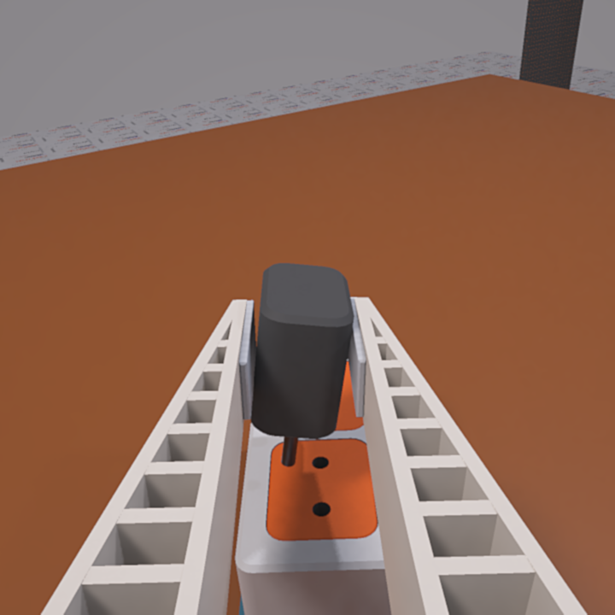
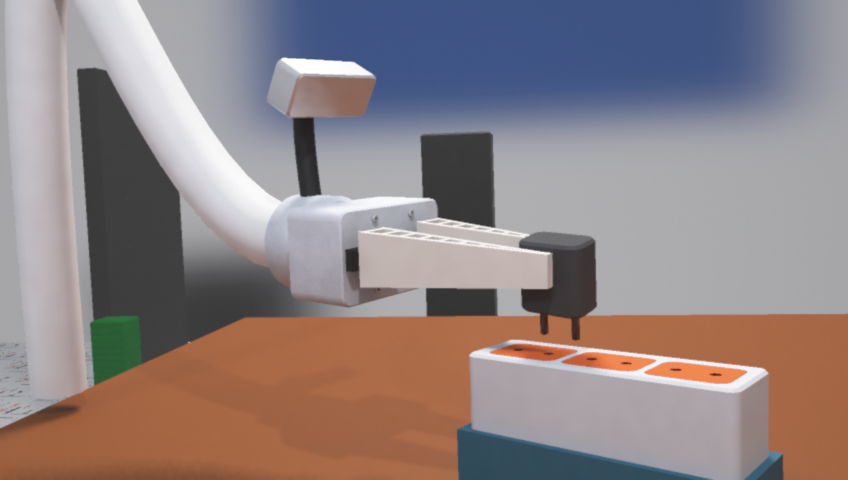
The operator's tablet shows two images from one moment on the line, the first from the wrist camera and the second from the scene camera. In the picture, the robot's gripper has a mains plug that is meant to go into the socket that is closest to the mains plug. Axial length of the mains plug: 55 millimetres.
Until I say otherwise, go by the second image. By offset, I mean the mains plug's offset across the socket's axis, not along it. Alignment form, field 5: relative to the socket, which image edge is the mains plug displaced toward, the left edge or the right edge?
Right edge
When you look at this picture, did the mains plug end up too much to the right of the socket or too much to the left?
right
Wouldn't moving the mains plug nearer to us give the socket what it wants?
Yes
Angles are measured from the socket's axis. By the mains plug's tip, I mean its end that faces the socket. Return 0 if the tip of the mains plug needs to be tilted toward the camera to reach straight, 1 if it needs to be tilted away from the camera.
0
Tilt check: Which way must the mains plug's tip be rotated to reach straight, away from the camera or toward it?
The tip must be rotated 10° toward the camera.
